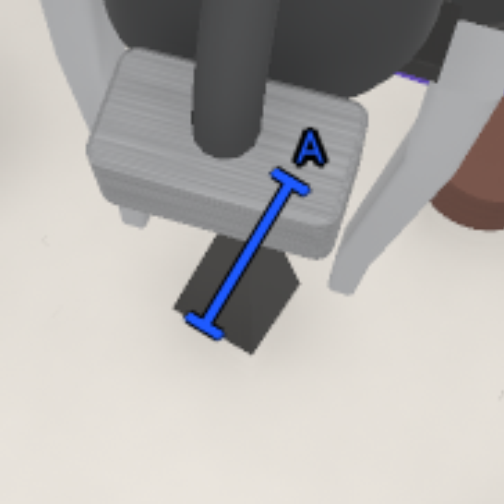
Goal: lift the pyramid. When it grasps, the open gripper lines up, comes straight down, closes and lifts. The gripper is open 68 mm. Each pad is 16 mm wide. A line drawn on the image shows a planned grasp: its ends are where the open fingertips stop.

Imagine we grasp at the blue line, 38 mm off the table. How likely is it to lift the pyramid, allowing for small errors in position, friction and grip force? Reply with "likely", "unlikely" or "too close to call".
likely
